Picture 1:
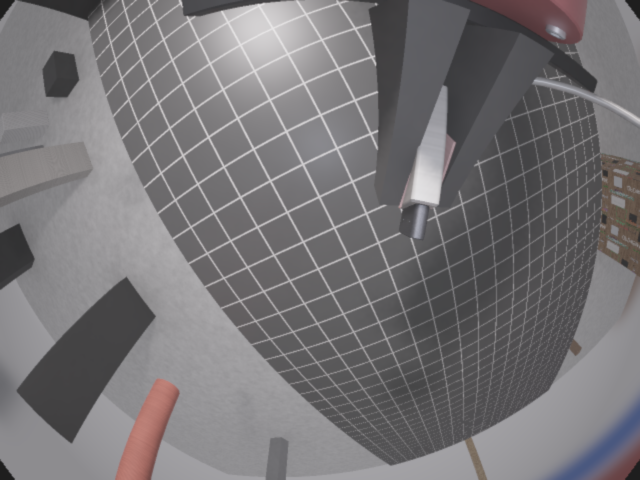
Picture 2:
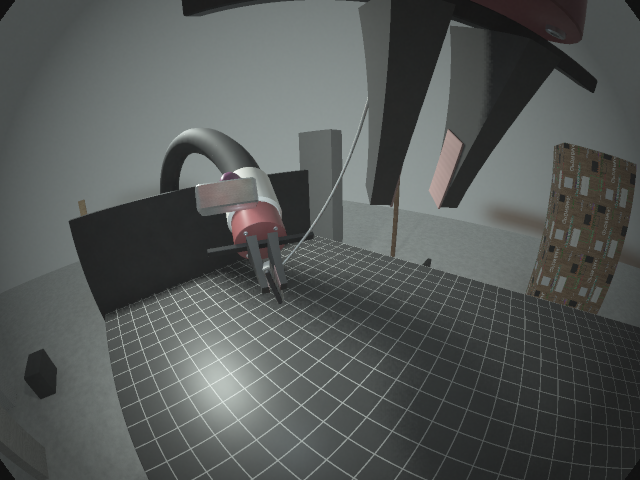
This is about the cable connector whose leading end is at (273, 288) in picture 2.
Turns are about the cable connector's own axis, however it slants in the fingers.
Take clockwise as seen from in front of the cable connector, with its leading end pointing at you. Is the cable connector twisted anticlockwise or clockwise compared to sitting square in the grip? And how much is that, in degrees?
13 degrees anticlockwise
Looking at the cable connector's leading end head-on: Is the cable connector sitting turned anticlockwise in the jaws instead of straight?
Yes
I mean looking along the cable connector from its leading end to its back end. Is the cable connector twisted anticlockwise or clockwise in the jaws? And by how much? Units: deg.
13 degrees anticlockwise
